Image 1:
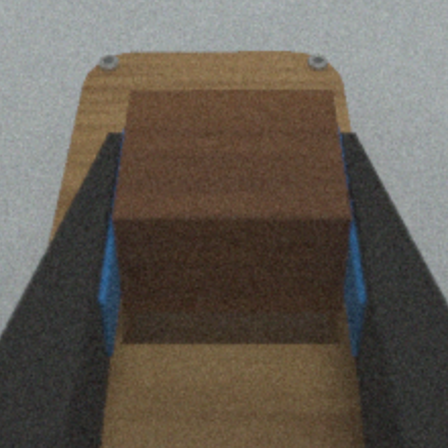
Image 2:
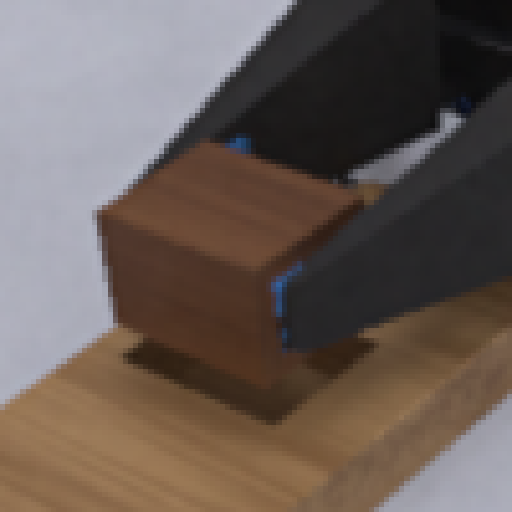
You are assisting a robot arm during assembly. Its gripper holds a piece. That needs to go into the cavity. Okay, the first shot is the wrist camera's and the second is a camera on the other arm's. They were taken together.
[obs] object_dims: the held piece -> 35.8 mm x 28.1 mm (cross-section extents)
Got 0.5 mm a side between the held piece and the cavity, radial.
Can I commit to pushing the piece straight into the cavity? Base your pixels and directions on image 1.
Yes. It's lined up and straight, so push it straight in.
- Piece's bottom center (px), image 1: (232,242)
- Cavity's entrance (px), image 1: (230,270)
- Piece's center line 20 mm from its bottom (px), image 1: (231,164)
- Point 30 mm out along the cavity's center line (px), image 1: (229,153)
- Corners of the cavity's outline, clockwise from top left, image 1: (137,206), (323,206), (340,344), (121,344)
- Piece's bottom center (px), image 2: (241,317)
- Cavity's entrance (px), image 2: (248,350)
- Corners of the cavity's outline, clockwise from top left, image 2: (118,357), (226,281), (380,343), (273,427)
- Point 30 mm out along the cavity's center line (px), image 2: (230,206)
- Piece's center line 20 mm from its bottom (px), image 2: (229,220)
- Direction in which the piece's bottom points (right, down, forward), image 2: [0.08, 0.69, 0.72]
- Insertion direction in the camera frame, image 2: [0.08, 0.69, 0.72]
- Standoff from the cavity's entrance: 7 mm
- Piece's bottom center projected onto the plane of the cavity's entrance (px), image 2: (246,350)
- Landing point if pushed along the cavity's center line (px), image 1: (232,268)
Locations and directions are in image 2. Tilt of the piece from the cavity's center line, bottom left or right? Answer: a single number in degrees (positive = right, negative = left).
0
